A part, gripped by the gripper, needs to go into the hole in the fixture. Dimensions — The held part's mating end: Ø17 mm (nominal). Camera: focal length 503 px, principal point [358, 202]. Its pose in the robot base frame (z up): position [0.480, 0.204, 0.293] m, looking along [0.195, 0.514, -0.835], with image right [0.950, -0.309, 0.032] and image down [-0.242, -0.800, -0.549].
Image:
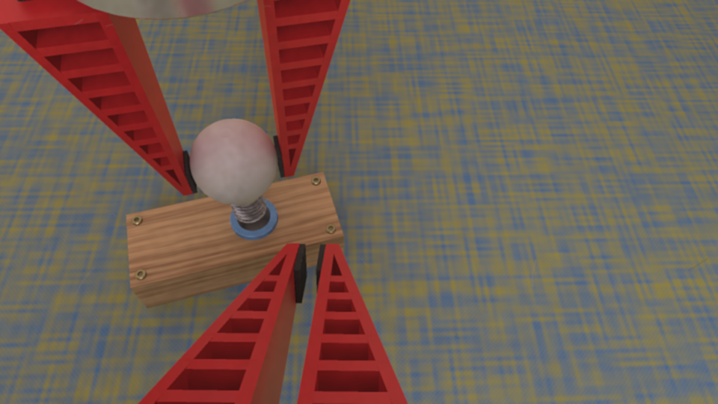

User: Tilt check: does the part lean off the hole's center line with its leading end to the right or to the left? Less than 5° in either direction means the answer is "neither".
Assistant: neither

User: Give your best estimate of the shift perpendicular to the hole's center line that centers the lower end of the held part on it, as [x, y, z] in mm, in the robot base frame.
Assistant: [0.8, 0.1, 0.0]

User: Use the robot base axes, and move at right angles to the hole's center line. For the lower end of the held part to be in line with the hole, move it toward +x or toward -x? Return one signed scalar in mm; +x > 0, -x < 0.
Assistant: 0.8

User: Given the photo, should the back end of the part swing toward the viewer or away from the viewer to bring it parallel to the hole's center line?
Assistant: toward

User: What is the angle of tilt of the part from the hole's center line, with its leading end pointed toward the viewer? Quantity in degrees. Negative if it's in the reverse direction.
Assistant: 2

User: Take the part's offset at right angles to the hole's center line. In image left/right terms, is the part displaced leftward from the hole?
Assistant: Yes

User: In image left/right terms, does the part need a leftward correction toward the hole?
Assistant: No

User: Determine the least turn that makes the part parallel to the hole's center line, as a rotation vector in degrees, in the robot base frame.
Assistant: [2, 1, 0]

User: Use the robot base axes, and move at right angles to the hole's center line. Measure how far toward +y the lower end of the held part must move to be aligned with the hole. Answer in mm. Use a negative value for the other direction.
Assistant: 0.1
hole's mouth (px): [253, 216]
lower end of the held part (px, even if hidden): [250, 210]
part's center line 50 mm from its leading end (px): [229, 145]
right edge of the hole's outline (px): [270, 211]
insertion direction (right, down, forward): [-0.03, 0.55, 0.84]
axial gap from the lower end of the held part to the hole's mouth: 6.6 mm
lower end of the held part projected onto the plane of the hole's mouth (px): [252, 216]
